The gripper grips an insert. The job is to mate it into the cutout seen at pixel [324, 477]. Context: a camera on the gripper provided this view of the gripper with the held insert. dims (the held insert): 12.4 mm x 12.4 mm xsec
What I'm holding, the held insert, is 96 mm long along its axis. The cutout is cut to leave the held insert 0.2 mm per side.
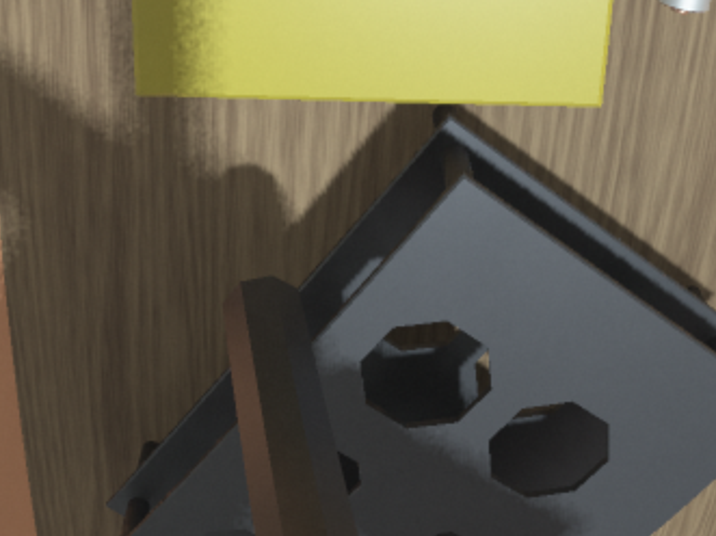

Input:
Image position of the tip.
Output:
(262,308)

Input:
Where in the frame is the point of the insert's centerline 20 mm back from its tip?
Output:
(278,391)

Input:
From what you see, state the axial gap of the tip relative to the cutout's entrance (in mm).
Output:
2.5

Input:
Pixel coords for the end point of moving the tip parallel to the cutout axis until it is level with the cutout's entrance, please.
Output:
(263,300)

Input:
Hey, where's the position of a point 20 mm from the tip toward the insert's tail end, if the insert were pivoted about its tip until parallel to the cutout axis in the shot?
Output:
(253,381)

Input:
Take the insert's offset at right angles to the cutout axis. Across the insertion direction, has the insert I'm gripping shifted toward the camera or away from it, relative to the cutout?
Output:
It has shifted toward the camera.

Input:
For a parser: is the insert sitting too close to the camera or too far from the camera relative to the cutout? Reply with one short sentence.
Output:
It is too close to the camera.

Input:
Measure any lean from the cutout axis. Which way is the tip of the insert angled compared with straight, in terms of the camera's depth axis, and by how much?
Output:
Toward the camera, 5°

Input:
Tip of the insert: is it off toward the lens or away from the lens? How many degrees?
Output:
Toward the lens, 5°

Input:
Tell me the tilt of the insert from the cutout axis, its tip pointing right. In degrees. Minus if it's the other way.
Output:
-11

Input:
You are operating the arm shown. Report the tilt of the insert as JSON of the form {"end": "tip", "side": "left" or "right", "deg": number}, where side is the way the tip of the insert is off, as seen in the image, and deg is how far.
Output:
{"end": "tip", "side": "left", "deg": 11}
